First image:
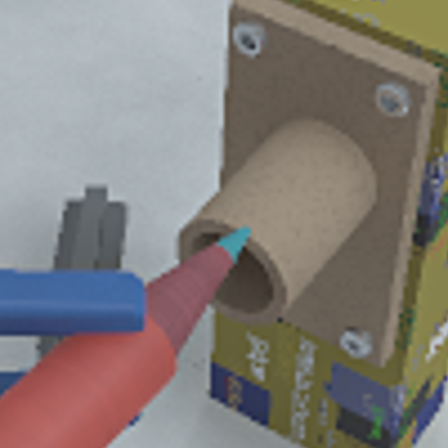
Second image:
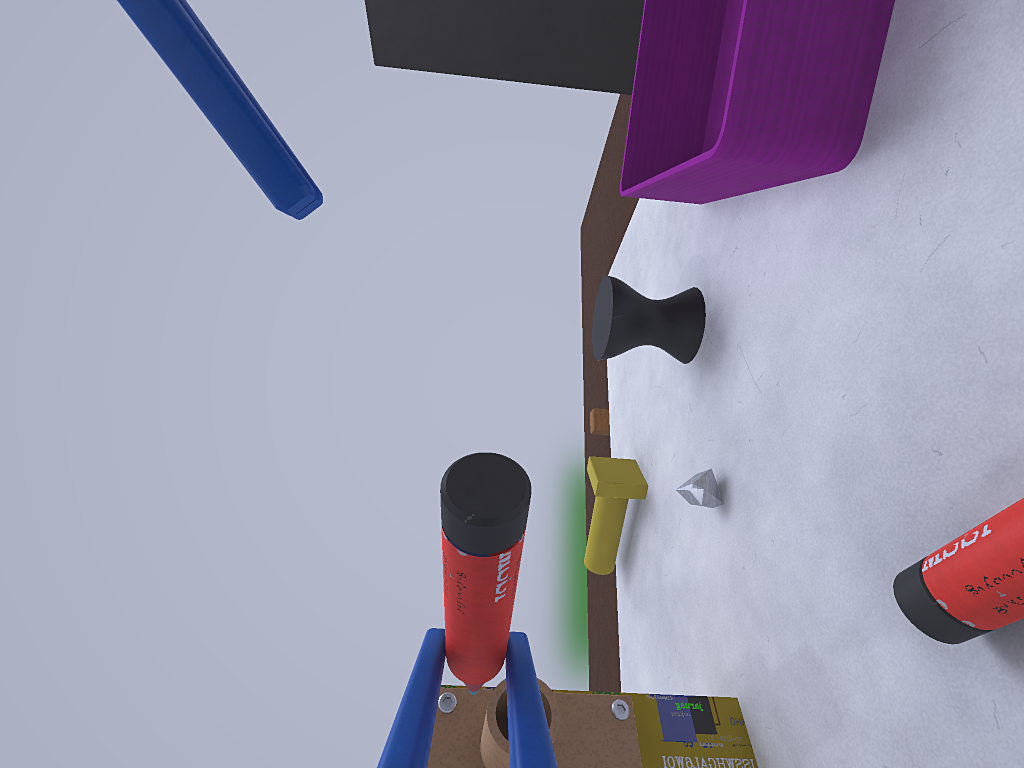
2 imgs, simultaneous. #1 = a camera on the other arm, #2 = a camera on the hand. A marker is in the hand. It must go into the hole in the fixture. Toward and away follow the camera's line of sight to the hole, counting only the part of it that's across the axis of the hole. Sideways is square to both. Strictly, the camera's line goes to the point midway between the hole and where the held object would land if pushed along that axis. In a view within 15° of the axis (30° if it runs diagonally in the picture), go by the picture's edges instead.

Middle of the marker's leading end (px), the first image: (247, 229)
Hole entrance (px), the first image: (230, 273)
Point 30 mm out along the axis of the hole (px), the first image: (132, 382)
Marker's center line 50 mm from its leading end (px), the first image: (61, 415)
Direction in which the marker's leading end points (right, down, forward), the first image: [0.58, -0.52, 0.63]
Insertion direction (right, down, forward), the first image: [0.56, -0.55, 0.62]
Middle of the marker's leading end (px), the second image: (473, 692)
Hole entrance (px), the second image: (523, 713)
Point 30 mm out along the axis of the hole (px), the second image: (536, 676)
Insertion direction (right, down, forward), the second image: [-0.10, 0.76, 0.64]
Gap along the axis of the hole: 3.2 mm
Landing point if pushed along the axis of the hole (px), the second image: (472, 696)
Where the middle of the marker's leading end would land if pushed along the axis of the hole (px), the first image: (257, 218)
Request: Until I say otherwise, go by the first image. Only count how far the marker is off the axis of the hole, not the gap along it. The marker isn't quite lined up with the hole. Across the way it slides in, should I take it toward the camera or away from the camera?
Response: away
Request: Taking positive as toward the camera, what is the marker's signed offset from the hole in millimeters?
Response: +16.5 mm
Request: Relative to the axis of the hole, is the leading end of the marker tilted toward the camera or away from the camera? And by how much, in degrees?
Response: Away, 1°
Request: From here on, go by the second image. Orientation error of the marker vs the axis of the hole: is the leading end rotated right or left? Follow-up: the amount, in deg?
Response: Right, 1°
